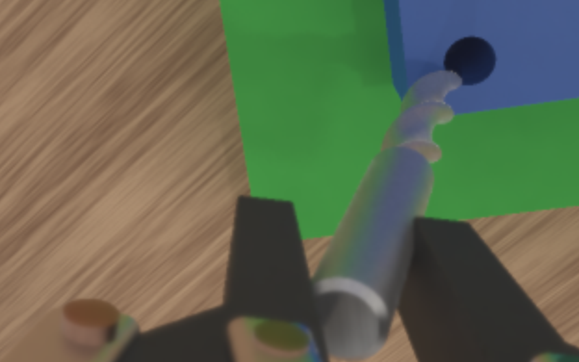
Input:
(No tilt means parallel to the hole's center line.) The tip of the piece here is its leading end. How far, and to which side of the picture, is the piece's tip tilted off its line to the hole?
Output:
15° to the right
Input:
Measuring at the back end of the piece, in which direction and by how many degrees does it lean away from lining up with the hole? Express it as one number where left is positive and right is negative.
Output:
+15°
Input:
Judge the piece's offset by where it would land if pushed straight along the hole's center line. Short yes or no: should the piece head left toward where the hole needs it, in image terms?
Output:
No
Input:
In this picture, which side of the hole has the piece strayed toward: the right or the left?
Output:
It has strayed toward the left.
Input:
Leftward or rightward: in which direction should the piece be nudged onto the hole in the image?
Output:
Rightward
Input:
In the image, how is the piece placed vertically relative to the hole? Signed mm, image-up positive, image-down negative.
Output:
-4.2 mm
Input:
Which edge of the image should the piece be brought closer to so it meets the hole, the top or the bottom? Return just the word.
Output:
top
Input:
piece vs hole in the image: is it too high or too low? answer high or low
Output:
low
